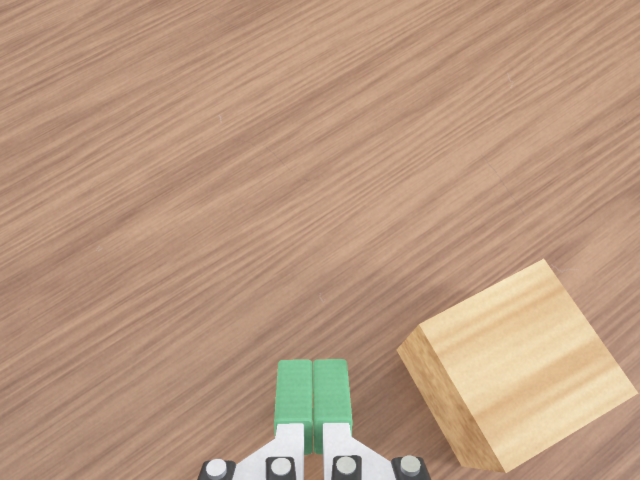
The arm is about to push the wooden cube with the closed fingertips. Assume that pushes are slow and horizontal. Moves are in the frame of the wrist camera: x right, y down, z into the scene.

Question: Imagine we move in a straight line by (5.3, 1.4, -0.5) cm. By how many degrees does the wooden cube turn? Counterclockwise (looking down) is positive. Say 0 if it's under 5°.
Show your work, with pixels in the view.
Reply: The push goes from (312, 376) to (491, 427).
In the view, it goes mostly right.
The center of mass is at (500, 368).
The push's line passes below the center of mass.
Pushing right, below the center of mass, turns it counterclockwise.
Answer: 33
